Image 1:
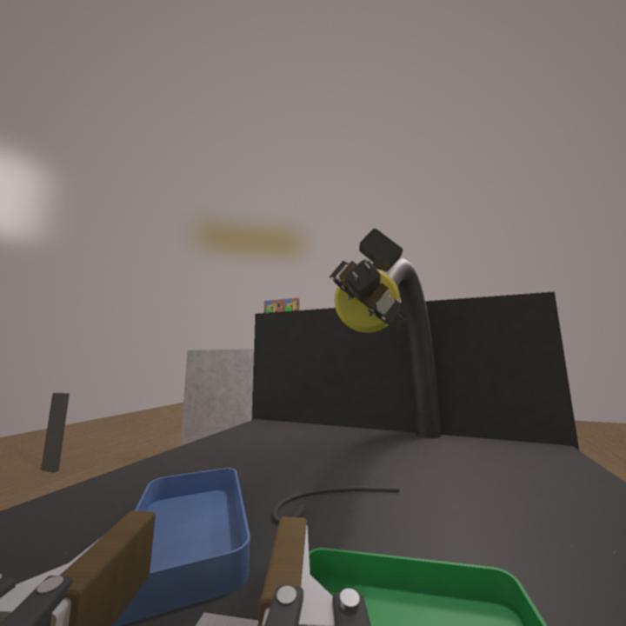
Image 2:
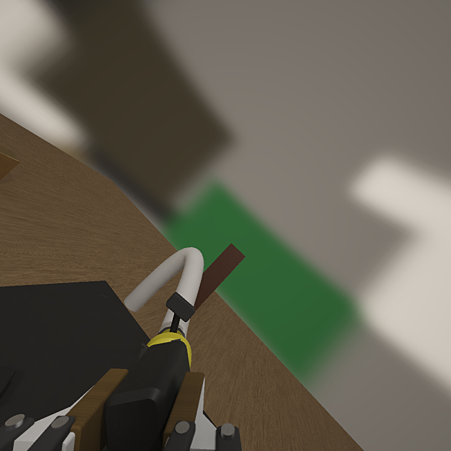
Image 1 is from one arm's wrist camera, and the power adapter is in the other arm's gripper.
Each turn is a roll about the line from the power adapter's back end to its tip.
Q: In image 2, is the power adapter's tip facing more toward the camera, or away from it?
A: Away

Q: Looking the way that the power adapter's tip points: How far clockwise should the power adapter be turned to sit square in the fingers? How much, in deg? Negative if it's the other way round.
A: 12

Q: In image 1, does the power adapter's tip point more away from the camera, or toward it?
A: Toward
